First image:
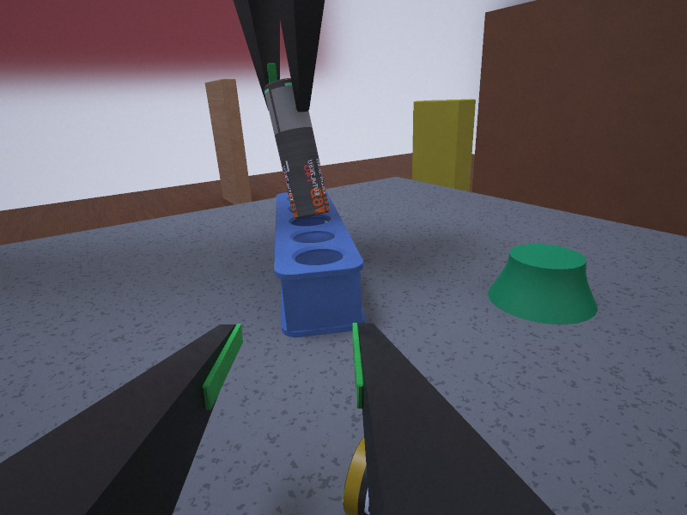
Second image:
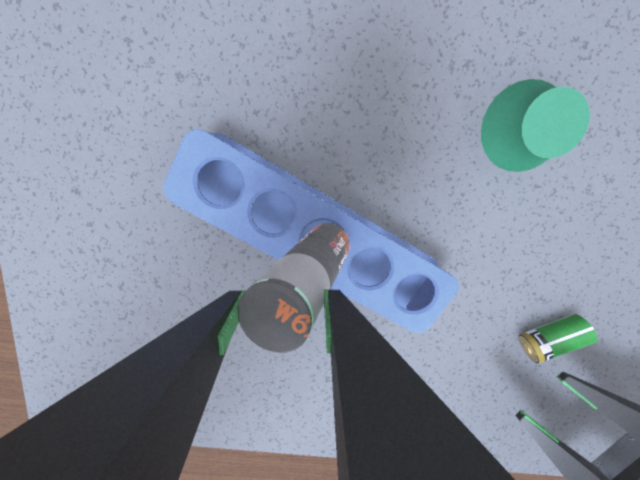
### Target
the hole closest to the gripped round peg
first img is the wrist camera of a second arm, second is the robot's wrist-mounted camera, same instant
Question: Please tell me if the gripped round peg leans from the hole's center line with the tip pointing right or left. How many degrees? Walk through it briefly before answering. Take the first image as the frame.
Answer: Tip at (312, 215)
50 mm back along its center line: (297, 151)
If it were straight, that would be at (307, 150)
The difference has a component of 9.4 px left
At about 1.33 px/mm, that's 9.4 / 1.33 = 7.1 mm
Its rear end leans asin(7.1 / 50) = 8° that way, so its tip points right
Final answer: 8° right

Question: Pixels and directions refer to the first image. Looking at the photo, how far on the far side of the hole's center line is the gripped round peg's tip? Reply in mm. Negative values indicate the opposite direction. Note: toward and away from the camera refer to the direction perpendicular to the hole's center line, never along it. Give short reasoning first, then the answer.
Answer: The first image: tip at (312, 215), hole at (309, 219)
The second image: tip at (328, 243), hole at (322, 242)
Let g be the gap along the axis, d the offset away from the first image's camera, and s the offset to the right in the first image
s ≈ 2.1 mm
In the first image it looks 3.4 mm out along the axis: 0.96 g + 0.28 d = 3.4
In the second image it looks 3.8 mm across the axis (right is positive): -0.79 d + 0.61 s = 3.8
Solving: g = 4.5 mm, d = -3.2 mm
Final answer: -3.2

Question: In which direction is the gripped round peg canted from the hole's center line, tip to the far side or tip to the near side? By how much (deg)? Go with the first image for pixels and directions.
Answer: 12° to the near side

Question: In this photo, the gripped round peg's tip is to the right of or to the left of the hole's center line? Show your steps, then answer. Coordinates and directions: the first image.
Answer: Tip at (312, 215), hole at (309, 219)
Gap along the axis ≈ 4.5 mm
Pushed straight in, it lands at (312, 220)
Its miss has a component of 2.7 px right
Scale that way ≈ 1.26 px/mm
Offset = 2.7 / 1.26 = 2.1 mm
Final answer: right

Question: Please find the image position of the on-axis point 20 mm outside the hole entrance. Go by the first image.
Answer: (307, 195)

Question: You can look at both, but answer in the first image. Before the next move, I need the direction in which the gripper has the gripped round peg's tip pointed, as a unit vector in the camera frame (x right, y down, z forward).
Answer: [0.20, 0.96, 0.18]

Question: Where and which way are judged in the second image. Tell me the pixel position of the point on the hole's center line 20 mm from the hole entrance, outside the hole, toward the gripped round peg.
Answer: (323, 251)

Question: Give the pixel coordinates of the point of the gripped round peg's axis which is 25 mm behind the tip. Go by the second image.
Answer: (319, 255)

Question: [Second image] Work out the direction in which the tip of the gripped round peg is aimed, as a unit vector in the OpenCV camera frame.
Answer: [0.24, -0.27, 0.93]

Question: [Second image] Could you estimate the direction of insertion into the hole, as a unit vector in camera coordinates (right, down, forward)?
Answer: [-0.01, -0.28, 0.96]

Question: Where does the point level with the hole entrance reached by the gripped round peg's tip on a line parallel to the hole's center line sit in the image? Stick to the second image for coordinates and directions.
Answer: (328, 241)

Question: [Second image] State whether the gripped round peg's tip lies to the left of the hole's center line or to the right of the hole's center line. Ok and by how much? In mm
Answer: 3.8 mm right
